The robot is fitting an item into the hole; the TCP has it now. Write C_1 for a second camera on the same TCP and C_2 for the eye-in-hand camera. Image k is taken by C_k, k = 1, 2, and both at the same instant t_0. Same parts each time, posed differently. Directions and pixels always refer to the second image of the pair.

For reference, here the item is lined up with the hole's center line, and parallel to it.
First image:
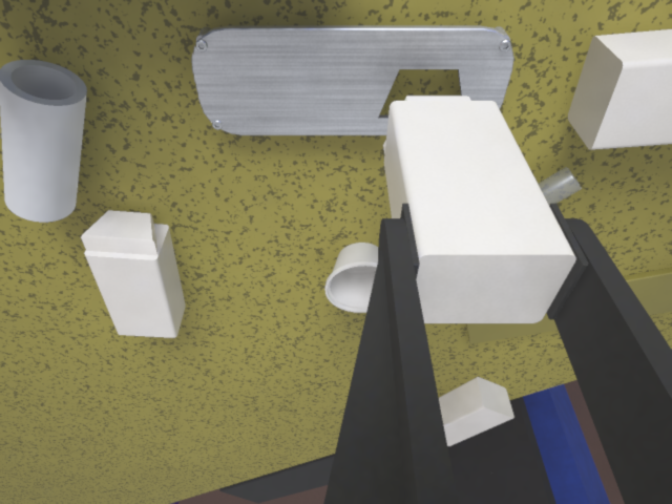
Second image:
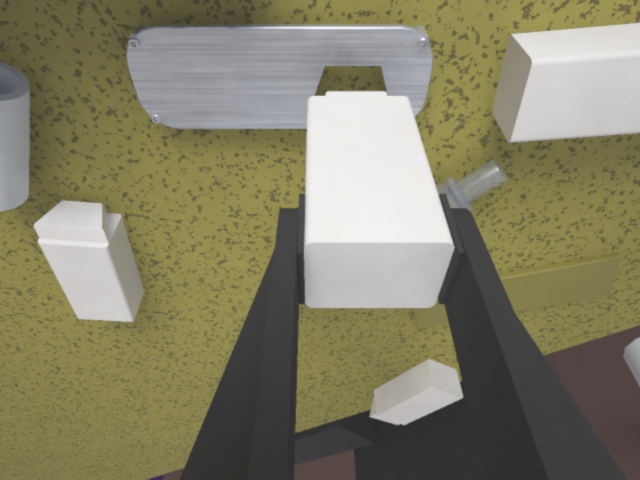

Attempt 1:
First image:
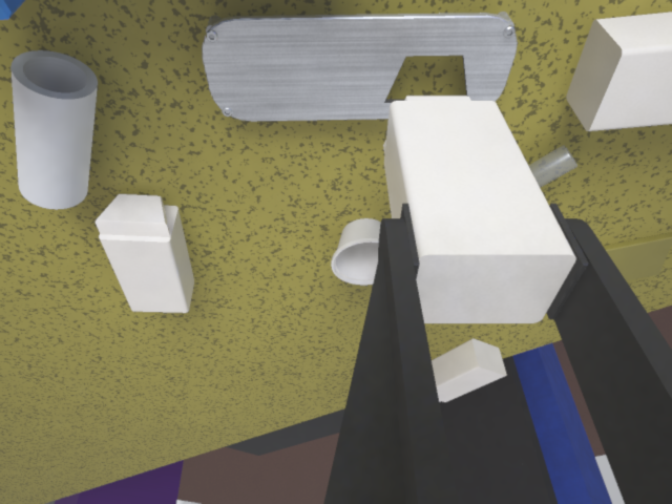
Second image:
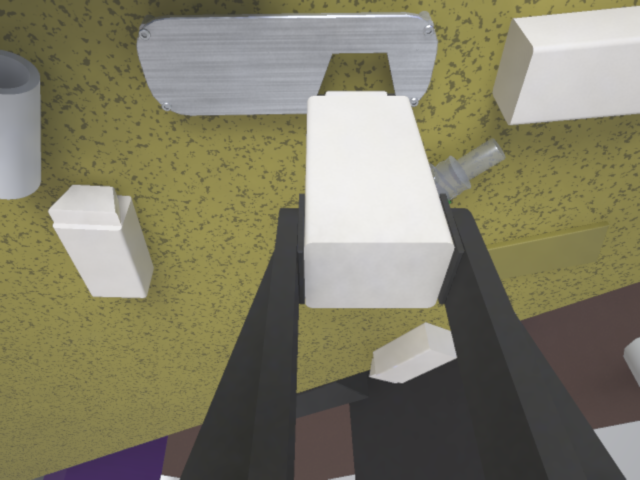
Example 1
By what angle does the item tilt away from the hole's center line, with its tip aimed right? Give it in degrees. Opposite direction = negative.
0.7
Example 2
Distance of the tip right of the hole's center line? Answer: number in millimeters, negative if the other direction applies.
-3.7
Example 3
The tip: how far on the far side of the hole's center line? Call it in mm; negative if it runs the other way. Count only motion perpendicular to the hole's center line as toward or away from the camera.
-1.4
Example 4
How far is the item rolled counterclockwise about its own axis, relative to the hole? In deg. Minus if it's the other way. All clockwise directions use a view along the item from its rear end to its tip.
0.0
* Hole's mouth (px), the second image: (357, 76)
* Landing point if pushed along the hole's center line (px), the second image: (348, 74)
